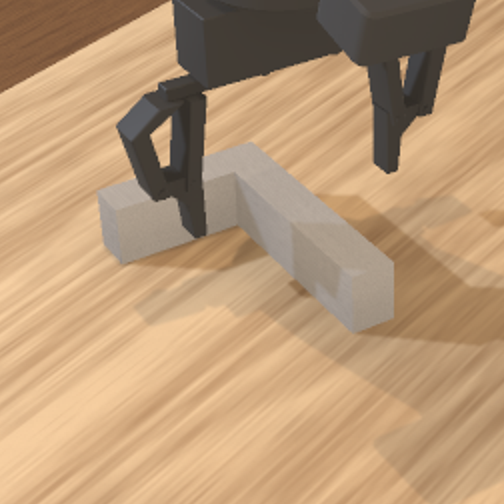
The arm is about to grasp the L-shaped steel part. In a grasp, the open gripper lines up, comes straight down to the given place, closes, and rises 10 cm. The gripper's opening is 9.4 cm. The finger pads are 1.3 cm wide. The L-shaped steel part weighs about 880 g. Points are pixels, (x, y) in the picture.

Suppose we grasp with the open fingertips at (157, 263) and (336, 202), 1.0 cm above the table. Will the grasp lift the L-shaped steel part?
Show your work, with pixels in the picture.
Way in: clear.
The fingers overlap it by 1.9 cm from their tips.
Width at the pads: 2.0 cm
Once gripped, the pads press on it head-on.
Weight: about 880 g
Center of mass: (255, 223), 1.4 cm horizontally from the middle of where it's gripped
The pads can hold that.
Answer: Yes
